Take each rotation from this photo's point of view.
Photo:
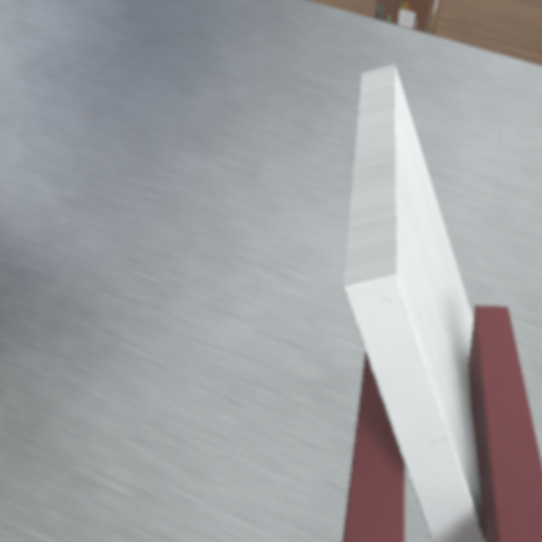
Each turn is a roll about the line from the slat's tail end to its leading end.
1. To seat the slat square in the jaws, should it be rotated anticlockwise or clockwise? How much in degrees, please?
18.5 degrees clockwise
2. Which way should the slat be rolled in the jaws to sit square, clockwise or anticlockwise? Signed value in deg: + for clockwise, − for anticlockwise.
18.5
